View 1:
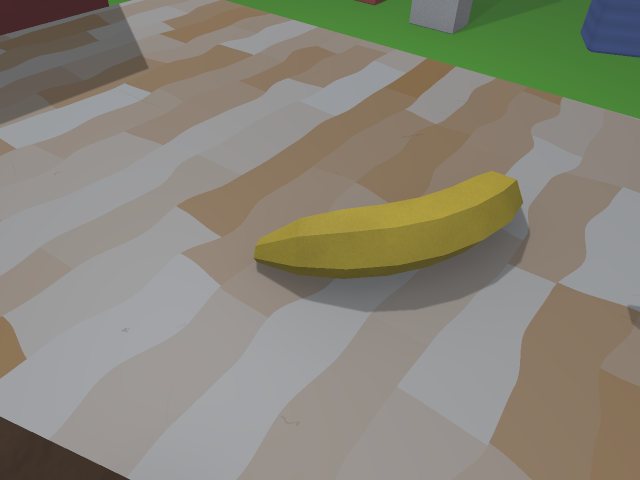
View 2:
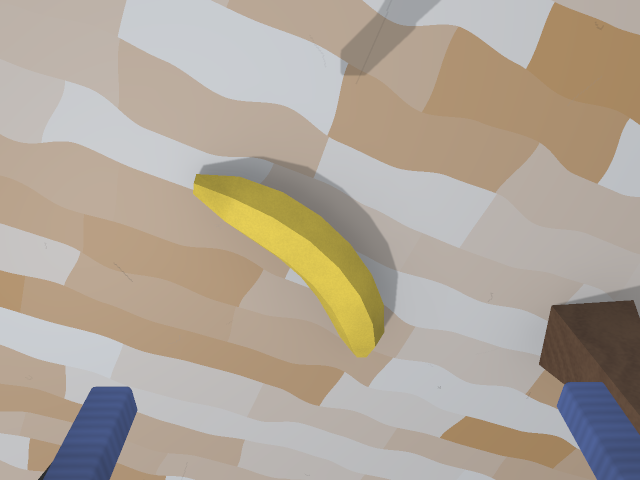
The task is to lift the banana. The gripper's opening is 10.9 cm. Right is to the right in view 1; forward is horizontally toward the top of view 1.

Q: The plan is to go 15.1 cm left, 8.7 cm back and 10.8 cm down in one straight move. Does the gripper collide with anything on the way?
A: Yes
